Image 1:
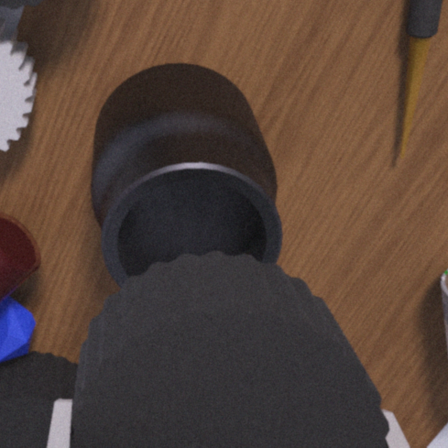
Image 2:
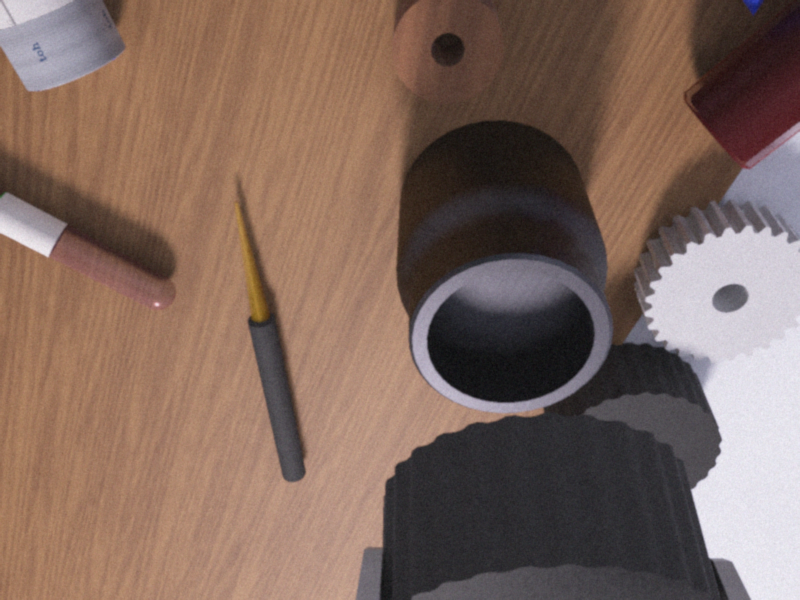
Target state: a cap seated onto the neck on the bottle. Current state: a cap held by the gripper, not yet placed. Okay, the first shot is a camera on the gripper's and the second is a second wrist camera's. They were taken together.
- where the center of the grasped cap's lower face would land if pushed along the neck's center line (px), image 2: [510, 338]
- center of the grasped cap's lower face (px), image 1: [211, 375]
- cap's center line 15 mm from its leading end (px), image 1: [220, 420]
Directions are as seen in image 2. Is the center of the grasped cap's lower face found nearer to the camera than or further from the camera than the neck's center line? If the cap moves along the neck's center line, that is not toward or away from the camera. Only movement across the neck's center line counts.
nearer
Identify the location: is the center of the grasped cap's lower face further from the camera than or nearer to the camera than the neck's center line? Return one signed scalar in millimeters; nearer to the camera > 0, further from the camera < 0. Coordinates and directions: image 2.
1.0
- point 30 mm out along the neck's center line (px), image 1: [203, 321]
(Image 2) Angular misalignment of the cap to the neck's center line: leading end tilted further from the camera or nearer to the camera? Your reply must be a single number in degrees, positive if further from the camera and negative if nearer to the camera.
-12
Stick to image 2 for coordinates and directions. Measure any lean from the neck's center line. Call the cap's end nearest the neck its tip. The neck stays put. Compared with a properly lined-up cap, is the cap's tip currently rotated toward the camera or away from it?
The tip is rotated 12° toward the camera.
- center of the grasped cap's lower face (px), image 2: [532, 496]
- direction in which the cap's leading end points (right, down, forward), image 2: [0.01, -0.74, 0.67]
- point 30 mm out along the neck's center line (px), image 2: [523, 437]
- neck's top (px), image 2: [510, 341]
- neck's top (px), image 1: [191, 244]
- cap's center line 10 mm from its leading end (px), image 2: [538, 550]
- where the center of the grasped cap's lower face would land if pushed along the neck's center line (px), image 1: [191, 248]
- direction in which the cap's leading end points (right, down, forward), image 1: [0.06, -0.27, 0.96]
